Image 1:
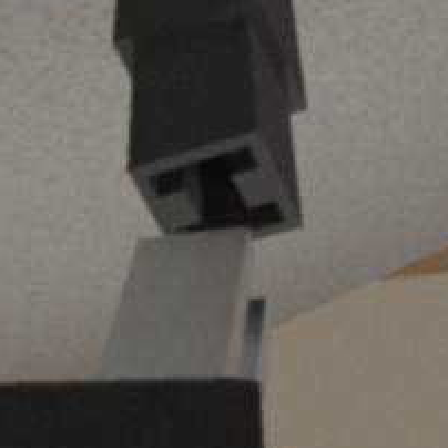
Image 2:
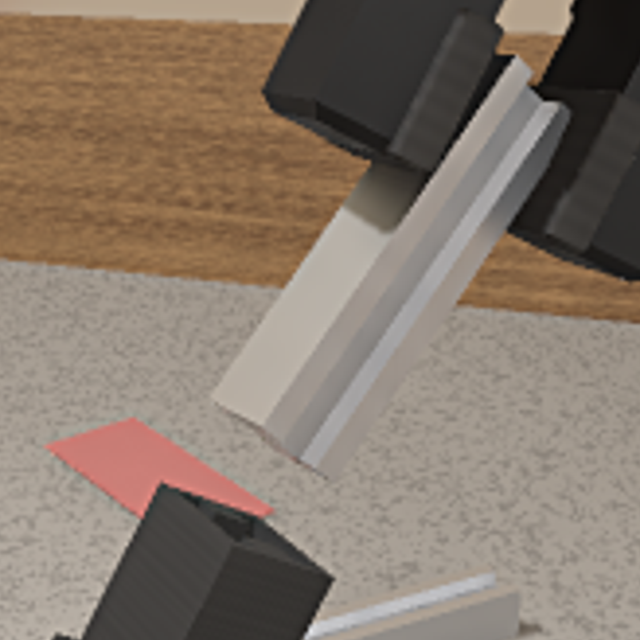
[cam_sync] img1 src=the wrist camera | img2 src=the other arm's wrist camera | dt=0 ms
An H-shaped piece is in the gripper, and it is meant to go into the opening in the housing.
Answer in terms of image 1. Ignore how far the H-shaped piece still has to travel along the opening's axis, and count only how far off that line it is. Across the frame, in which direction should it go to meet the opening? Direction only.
right
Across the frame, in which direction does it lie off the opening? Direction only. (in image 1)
left
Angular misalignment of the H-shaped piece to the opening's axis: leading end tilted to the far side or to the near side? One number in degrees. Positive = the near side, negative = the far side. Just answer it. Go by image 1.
-11
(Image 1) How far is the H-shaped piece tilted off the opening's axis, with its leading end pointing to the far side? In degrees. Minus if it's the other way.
11
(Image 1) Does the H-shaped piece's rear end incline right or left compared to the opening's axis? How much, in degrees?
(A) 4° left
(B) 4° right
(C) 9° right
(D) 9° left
D
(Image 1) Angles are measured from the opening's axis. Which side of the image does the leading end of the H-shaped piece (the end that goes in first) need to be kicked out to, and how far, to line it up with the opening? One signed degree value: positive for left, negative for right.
9°
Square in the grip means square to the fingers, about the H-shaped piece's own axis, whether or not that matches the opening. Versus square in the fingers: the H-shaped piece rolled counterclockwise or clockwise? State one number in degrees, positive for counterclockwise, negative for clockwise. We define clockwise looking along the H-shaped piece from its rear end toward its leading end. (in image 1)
13
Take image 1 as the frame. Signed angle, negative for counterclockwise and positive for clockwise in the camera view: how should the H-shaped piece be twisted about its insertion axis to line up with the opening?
-8°
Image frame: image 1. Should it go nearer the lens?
Yes
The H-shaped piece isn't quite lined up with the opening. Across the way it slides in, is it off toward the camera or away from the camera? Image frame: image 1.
away
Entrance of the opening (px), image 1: (216, 199)
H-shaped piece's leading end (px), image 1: (205, 280)
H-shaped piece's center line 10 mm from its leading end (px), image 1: (192, 347)
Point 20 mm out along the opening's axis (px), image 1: (222, 352)
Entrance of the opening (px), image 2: (246, 529)
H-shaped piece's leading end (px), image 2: (270, 440)
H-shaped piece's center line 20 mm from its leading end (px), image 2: (371, 292)
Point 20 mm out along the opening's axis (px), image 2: (329, 367)
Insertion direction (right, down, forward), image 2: [-0.45, 0.89, 0.08]
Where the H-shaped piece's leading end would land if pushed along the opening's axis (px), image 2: (229, 519)
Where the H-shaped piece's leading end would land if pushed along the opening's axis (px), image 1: (204, 210)
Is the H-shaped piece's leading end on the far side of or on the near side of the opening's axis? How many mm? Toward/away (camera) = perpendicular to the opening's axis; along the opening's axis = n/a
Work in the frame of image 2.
0.7 mm to the far side
